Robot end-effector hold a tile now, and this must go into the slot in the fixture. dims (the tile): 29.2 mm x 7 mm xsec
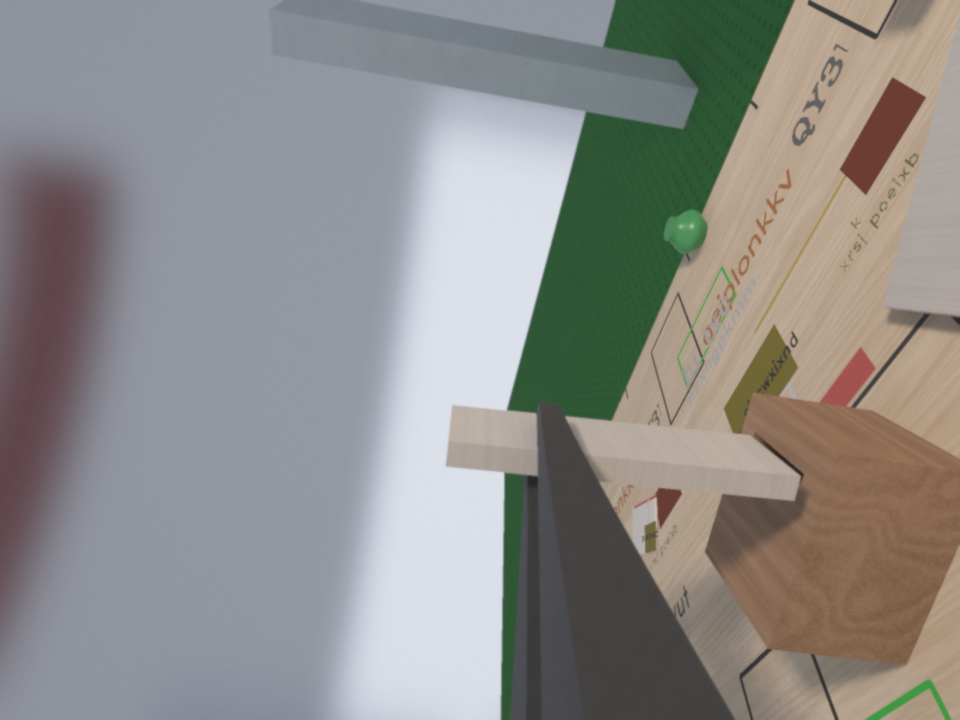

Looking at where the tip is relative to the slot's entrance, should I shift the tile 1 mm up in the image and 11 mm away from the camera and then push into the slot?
Not yet. Swing the tile's back end 2° up in the image and 2° toward the camera, pivoting on its tip. Roll it 2° clockwise, as seen from its back end. Then make that move, and push it straight in.

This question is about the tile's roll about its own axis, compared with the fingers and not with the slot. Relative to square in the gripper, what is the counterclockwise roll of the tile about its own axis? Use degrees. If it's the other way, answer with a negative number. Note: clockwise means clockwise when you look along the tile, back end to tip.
+16
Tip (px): [771, 465]
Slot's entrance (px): [772, 462]
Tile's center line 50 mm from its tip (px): [596, 448]
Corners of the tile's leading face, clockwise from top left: [750, 435], [801, 476], [795, 500], [745, 456]
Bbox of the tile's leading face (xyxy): [745, 435, 801, 500]
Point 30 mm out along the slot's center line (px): [677, 448]
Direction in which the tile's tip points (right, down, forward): [0.99, 0.10, 0.04]
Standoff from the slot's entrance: 7 mm
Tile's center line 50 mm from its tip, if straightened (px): [599, 441]
